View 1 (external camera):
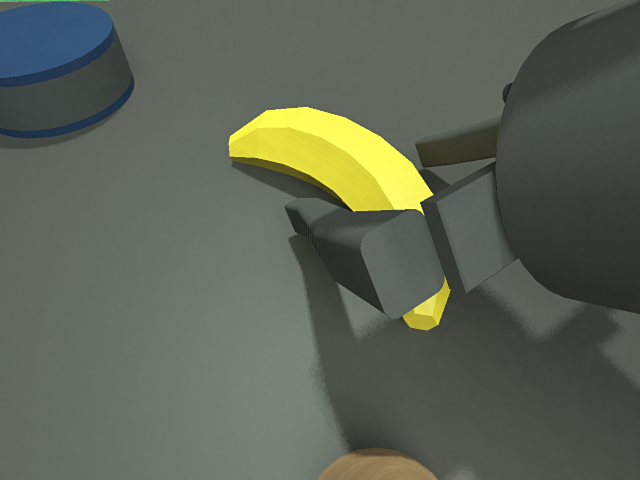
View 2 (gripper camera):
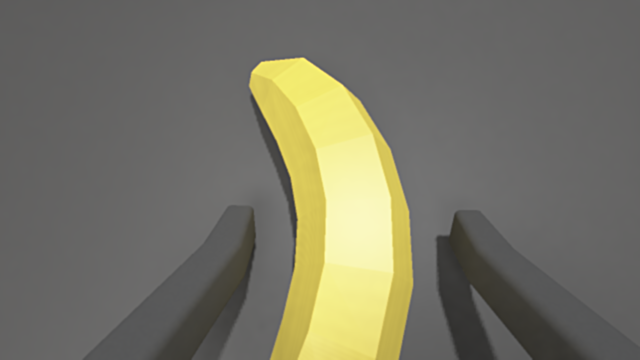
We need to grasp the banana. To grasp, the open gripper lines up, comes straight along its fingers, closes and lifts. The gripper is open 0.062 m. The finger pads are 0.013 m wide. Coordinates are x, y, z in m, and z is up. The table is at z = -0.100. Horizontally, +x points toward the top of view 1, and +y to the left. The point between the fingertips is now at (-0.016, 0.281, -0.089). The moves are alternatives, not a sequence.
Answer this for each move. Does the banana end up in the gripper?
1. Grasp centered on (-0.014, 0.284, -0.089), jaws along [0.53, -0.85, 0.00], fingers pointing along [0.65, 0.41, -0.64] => Yes
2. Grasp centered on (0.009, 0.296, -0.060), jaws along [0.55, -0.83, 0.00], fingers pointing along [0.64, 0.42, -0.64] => No
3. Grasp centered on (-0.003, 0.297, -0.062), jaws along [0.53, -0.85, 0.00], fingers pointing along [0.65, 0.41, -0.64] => No
